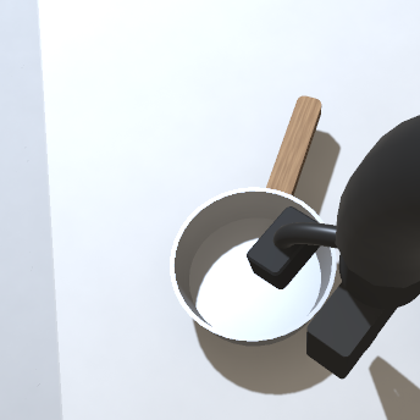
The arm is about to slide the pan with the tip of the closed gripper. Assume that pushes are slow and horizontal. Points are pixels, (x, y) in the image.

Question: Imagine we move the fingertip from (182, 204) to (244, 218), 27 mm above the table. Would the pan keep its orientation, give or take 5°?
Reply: No.
